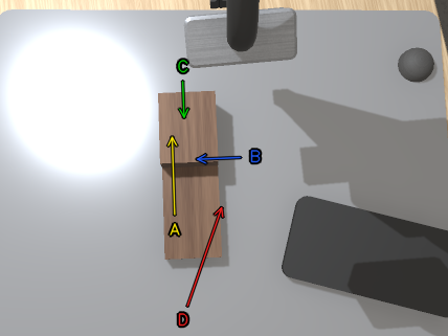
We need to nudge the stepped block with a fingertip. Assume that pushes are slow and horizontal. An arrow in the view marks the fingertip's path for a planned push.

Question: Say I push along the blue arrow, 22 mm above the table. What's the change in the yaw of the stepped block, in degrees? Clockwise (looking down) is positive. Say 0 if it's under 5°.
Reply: 0
